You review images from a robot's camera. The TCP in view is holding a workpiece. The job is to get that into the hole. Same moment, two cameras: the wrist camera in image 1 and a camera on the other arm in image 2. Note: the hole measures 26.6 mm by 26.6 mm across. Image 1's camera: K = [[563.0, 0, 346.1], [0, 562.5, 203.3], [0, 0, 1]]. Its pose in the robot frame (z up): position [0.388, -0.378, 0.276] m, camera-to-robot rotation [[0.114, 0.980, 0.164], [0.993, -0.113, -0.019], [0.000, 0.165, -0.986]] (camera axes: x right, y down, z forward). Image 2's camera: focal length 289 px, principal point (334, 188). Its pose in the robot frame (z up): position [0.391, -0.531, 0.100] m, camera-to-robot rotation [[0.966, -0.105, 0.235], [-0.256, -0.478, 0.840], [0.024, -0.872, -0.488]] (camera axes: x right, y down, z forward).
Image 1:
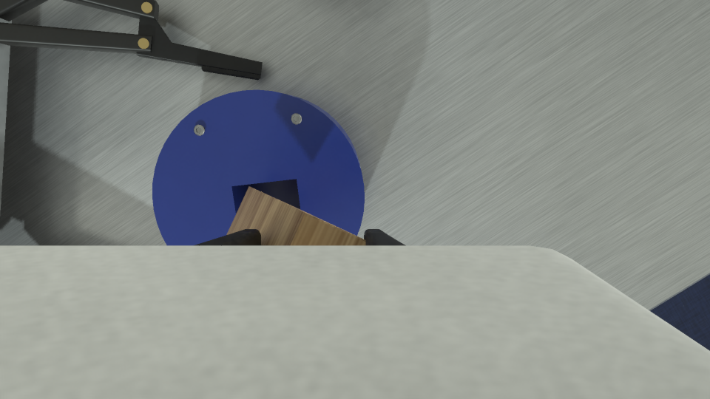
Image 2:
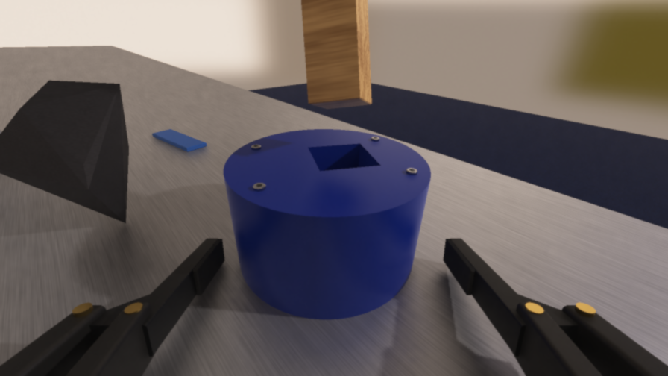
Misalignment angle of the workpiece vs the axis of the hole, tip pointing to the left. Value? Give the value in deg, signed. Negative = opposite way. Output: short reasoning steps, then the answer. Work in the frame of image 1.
Tip at (262, 223)
30 mm back along its center line: (283, 237)
If it were straight, that would be at (248, 242)
The difference has a component of 33.8 px to the right
At about 3.13 px/mm, that's 33.8 / 3.13 = 10.8 mm
Its rear end leans asin(10.8 / 30) = 21° that way, so its tip points to the left
Answer: 21
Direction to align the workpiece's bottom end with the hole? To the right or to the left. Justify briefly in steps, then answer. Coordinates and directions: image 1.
Tip at (262, 223), hole at (268, 214)
Gap along the axis ≈ 22.8 mm
Pushed straight in, it lands at (270, 212)
Its miss has a component of 2.1 px to the right
Scale that way ≈ 2.43 px/mm
Offset = 2.1 / 2.43 = 0.9 mm
Answer: left
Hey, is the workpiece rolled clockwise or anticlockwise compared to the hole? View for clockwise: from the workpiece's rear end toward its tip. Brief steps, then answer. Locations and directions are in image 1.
Across its tip, its midline runs from (250, 248) to (273, 198)
Matched to the hole, that would run from (266, 249) to (258, 196)
So it's rolled about 33° clockwise
Answer: clockwise
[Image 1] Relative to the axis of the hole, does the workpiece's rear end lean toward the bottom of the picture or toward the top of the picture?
up
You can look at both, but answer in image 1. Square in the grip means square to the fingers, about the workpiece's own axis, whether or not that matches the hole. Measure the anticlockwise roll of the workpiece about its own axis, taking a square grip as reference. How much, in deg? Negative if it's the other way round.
-26
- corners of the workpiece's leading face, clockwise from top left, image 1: (249, 187), (297, 209), (275, 258), (225, 238)
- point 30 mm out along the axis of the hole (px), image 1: (257, 229)
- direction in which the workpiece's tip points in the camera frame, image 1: [-0.36, -0.12, 0.92]
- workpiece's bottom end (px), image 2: (341, 104)
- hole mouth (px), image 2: (342, 155)
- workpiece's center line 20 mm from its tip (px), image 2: (338, 53)
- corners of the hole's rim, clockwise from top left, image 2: (307, 147), (360, 143), (380, 165), (319, 171)
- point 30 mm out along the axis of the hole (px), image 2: (344, 86)
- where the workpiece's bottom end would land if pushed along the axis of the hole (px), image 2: (339, 155)
